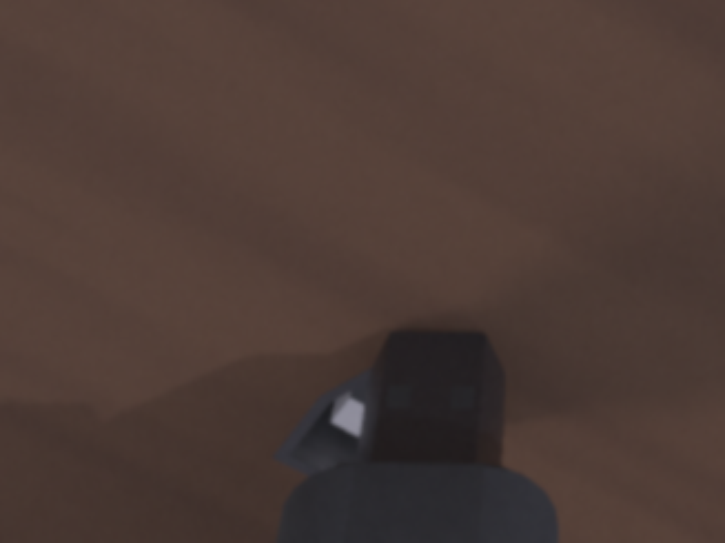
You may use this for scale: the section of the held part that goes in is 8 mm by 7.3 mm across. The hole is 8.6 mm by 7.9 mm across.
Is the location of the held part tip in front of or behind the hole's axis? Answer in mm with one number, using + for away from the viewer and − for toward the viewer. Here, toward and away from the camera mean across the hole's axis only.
-5.5
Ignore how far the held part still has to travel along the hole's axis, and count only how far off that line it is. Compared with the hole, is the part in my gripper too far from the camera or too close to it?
It's too close to the camera.
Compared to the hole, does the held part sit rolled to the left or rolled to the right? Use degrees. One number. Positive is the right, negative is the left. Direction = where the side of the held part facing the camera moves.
-31.8
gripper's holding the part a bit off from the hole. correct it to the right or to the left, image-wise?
to the left
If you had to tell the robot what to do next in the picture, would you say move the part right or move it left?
I'd say move it left.
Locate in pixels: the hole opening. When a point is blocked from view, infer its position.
(384, 442)
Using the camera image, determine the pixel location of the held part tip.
(437, 379)
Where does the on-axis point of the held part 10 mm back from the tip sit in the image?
(423, 505)
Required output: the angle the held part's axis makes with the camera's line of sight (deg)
41.0
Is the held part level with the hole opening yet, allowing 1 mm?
yes
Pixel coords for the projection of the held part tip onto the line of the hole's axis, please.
(383, 445)
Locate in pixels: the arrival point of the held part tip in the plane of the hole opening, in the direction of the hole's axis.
(438, 376)
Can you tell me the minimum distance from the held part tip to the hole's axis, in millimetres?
6.1
